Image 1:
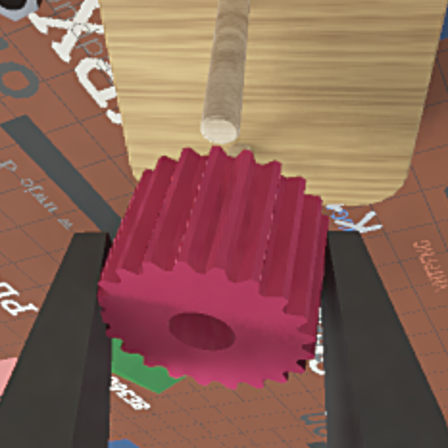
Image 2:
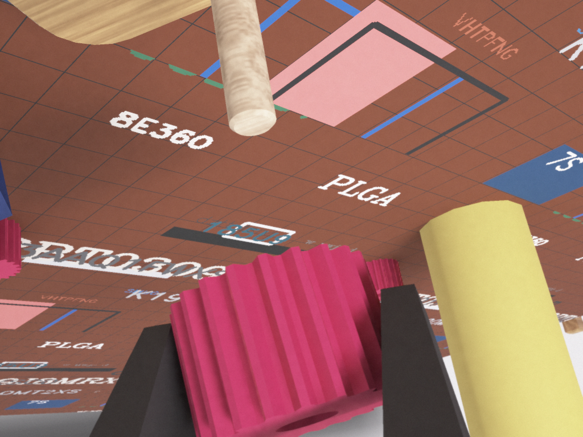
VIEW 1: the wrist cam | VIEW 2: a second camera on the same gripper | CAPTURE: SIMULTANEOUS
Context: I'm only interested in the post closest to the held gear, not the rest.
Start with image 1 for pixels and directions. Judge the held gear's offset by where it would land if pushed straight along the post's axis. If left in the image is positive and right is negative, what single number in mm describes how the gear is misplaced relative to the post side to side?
-2.6 mm

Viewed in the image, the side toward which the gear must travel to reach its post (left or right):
Left

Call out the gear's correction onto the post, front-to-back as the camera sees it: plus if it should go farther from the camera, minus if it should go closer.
+4.9 mm

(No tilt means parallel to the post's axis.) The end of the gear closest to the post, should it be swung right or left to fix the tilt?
It should be swung left.

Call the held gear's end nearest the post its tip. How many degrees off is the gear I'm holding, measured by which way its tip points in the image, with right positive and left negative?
7.2°
